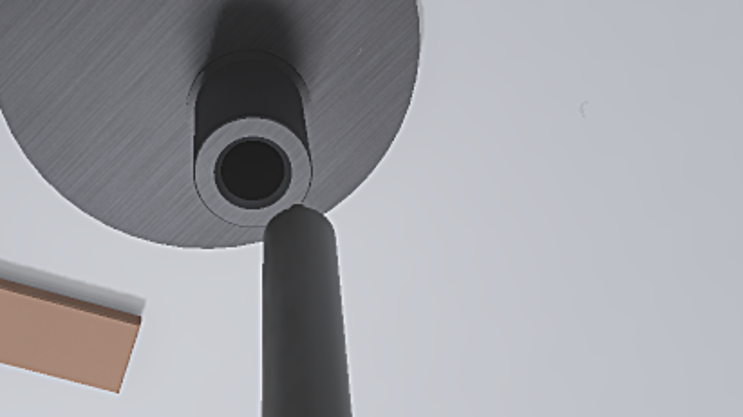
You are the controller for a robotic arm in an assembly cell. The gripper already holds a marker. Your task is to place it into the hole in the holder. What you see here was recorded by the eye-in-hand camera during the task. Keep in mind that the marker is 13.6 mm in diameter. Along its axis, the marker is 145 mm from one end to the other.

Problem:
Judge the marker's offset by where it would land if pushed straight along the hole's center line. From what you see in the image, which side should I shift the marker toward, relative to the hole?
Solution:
The left
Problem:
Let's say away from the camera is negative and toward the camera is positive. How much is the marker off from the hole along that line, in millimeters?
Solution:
+8 mm
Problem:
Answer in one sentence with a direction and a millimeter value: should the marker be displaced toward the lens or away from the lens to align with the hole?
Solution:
It should be displaced 8 mm away from the lens.
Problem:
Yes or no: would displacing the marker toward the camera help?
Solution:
No
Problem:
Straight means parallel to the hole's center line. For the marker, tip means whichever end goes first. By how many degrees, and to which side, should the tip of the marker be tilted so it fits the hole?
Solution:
2° to the left
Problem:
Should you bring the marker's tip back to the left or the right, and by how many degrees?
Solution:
The left, 2°
